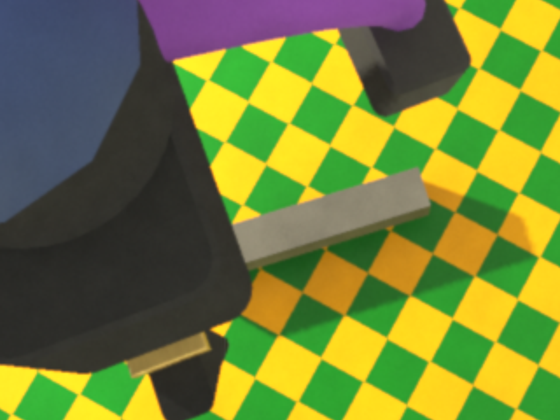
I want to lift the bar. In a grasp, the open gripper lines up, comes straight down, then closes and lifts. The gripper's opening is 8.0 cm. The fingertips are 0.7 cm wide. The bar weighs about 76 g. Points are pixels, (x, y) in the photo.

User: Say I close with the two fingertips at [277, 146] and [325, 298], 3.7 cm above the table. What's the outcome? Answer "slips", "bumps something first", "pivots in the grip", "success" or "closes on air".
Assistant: closes on air
